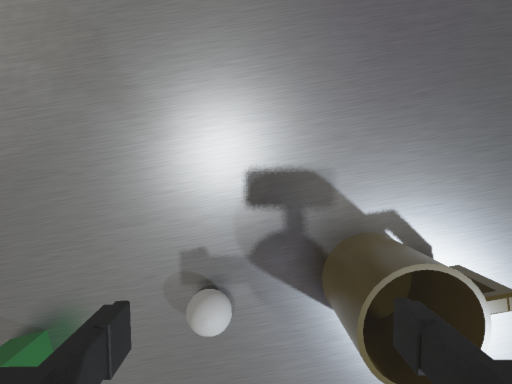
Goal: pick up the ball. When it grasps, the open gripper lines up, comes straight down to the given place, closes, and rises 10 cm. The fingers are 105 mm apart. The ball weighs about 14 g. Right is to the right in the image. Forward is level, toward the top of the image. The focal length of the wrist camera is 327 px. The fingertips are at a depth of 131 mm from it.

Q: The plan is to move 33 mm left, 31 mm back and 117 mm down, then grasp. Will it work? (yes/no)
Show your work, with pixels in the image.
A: Open fingertips: [144, 291] and [282, 290]
Their height above the table: 26 mm
Way in: clear.
The fingers overlap it by 5 mm from their tips.
They meet a corner or a slope.
That's too steep for friction to hold.
Answer: no

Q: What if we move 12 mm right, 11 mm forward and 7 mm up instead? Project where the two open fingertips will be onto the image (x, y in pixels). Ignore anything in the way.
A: [155, 304] and [431, 301]

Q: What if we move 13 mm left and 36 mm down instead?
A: [130, 291] and [336, 288]

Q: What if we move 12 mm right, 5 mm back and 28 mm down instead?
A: [177, 307] and [392, 304]

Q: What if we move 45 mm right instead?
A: [245, 324] and [503, 320]

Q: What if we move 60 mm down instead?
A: [168, 275] and [348, 274]

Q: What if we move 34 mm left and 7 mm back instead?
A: [46, 342] and [309, 338]

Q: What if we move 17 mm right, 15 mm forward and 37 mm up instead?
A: [143, 337] and [510, 332]

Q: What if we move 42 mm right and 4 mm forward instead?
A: [237, 314] and [497, 311]
